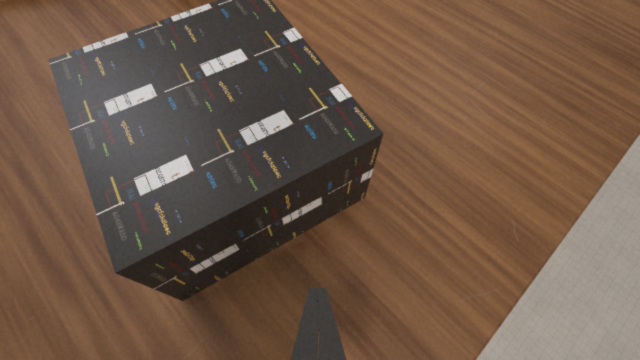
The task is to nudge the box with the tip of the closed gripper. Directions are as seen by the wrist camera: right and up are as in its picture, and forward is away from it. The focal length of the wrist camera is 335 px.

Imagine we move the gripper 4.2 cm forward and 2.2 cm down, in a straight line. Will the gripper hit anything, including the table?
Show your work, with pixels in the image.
Path of the gripper's tip: (317, 291) to (317, 306)
Height above the table: 6.8 cm to 2.0 cm
Nothing is in the way.
Answer: No

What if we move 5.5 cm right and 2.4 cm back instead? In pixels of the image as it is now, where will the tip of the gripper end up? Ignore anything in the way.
(473, 315)

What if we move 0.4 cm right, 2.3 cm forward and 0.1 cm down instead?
(326, 278)
